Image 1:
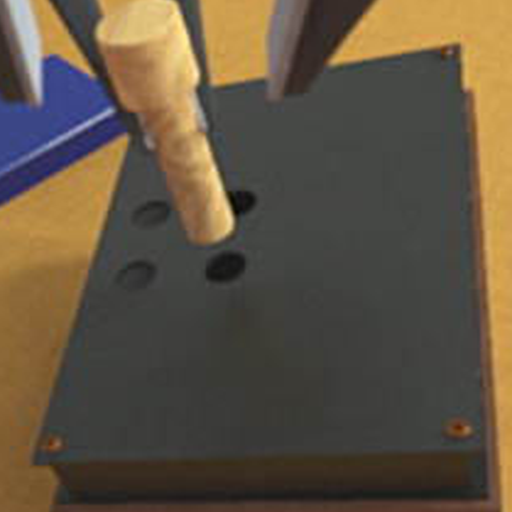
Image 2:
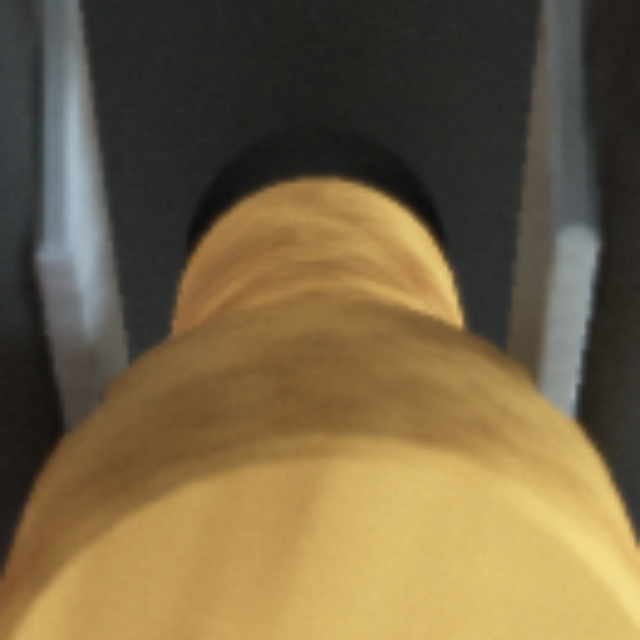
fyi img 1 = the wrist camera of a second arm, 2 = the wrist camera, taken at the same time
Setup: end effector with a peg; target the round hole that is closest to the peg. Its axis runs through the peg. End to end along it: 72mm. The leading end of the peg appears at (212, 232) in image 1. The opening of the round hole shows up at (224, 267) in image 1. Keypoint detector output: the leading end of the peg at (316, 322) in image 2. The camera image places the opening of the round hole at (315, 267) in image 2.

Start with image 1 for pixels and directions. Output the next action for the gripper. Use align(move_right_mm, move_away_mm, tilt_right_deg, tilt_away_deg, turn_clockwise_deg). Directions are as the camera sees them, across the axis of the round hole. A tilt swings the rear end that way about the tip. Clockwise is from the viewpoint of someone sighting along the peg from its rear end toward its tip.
align(0.0, 0.0, 0, 0, 0)
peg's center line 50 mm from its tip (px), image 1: (161, 93)
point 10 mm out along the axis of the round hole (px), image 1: (216, 243)
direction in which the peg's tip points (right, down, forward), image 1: [0.32, 0.66, 0.68]
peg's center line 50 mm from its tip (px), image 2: (322, 609)
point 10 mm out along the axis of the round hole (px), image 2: (316, 303)
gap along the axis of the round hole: 15 mm
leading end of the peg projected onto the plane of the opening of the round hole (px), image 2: (315, 267)
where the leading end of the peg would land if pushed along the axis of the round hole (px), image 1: (224, 267)
